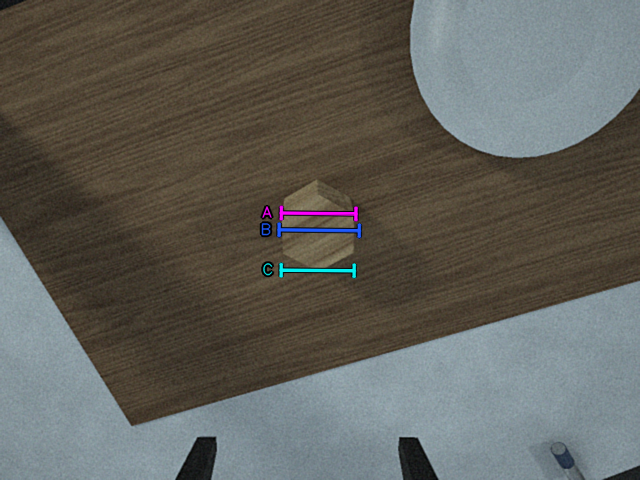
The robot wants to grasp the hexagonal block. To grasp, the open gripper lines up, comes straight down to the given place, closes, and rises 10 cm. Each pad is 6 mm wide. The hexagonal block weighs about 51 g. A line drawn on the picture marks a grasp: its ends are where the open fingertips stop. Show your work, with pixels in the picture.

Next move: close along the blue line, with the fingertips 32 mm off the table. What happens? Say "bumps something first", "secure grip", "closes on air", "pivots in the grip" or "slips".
Open fingertips: (279, 229) and (359, 230)
Way in: clear.
The fingers overlap it by 8 mm from their tips.
Width at the pads: 49 mm
Once gripped, the pads press on it head-on.
Weight: about 51 g
Center of mass: (317, 224), 0 mm horizontally from the middle of where it's gripped
The pads can hold that.
Answer: secure grip
